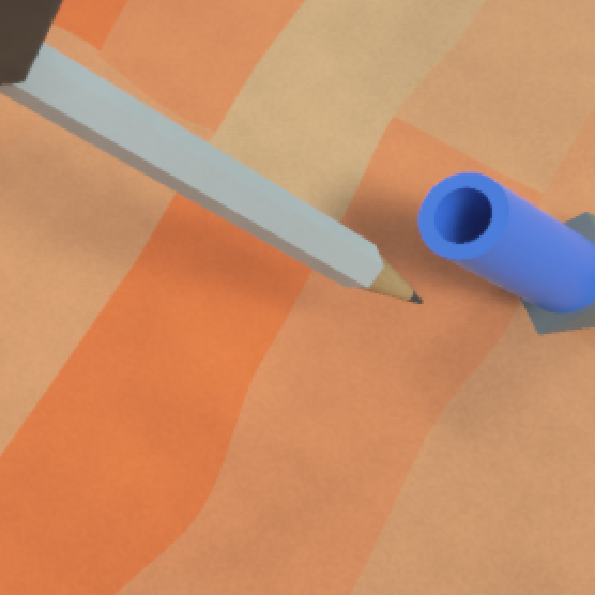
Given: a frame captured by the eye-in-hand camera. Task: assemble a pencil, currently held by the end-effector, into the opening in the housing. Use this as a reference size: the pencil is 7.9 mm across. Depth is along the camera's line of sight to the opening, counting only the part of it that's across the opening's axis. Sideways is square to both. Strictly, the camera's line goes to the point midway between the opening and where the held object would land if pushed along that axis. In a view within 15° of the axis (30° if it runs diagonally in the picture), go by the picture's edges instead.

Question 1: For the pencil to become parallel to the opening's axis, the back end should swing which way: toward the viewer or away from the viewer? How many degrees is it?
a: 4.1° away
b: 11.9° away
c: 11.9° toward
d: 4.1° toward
d
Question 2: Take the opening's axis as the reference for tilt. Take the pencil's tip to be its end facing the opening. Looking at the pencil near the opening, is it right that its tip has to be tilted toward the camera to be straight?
No
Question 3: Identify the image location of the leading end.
(420, 301)
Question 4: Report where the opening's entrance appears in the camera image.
(462, 215)
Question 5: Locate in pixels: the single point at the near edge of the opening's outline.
(488, 227)
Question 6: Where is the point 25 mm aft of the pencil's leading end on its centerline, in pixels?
(332, 250)
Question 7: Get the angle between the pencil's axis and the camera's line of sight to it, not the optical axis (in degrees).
34.0°
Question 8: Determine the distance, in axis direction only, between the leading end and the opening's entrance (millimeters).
2 mm
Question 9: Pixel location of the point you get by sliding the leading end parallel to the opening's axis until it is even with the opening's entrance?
(426, 304)
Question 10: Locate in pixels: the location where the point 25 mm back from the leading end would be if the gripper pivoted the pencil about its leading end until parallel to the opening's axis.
(337, 262)
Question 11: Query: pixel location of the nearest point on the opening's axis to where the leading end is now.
(457, 212)
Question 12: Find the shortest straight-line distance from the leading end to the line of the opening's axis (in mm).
15 mm
